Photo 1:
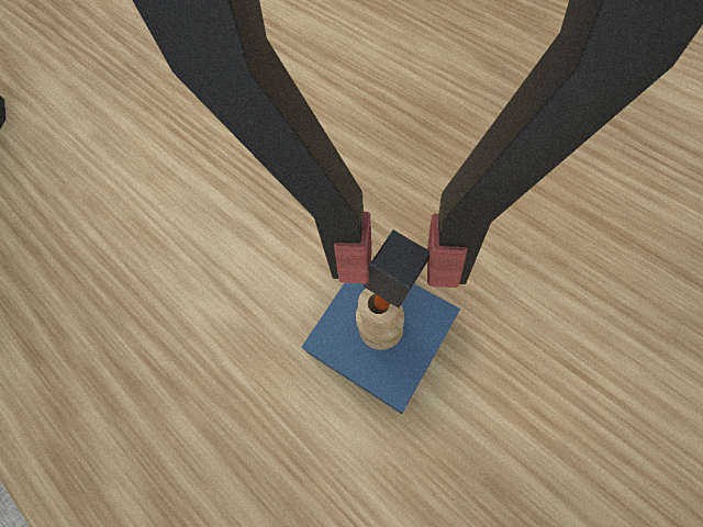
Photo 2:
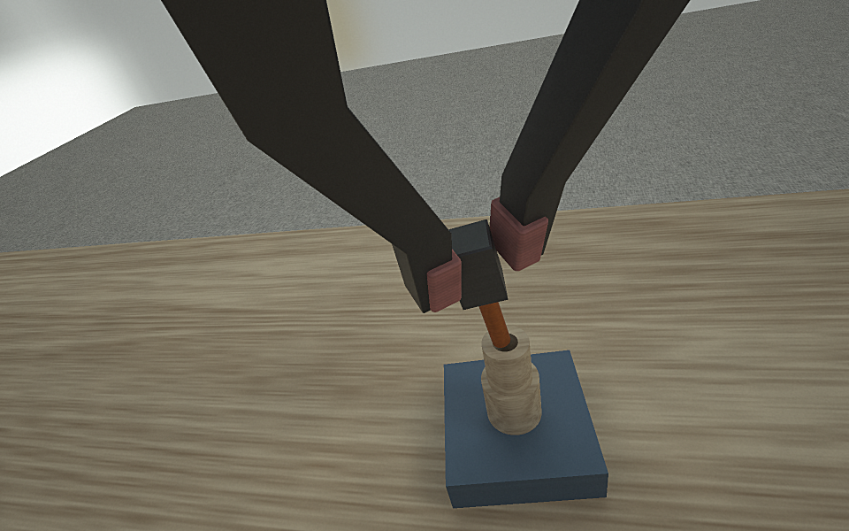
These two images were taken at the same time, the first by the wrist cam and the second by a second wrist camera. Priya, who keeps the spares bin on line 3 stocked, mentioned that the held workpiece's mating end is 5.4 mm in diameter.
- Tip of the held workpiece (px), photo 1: (382, 302)
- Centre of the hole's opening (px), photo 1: (378, 303)
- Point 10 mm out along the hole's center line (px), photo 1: (377, 294)
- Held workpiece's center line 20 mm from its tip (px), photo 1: (390, 282)
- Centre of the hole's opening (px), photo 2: (505, 342)
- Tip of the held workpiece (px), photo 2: (501, 340)
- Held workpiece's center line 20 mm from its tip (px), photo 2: (484, 292)
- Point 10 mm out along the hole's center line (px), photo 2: (502, 317)
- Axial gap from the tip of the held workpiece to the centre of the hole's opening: 1.6 mm
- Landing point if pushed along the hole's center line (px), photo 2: (501, 344)
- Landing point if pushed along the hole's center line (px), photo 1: (382, 303)
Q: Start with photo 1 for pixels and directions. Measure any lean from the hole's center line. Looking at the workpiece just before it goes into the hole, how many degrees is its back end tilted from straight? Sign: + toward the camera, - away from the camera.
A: +2°
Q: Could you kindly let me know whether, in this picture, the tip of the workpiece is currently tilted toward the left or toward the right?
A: The tip is tilted toward the left.
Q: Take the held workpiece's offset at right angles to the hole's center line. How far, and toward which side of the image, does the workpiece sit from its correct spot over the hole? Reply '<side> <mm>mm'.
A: right 1.2mm
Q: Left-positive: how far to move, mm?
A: 1.2 mm
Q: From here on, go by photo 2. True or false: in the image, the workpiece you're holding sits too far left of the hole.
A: True
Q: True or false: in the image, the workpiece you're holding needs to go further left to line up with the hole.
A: False
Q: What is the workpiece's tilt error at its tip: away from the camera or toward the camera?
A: The tip is off by 4° away from the camera.
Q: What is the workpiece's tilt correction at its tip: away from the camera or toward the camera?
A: The tip needs 4° toward the camera.
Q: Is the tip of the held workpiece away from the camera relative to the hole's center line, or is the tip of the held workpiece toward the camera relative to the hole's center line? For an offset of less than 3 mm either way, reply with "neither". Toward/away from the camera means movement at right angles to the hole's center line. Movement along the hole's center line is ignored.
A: neither
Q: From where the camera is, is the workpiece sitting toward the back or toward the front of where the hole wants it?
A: front
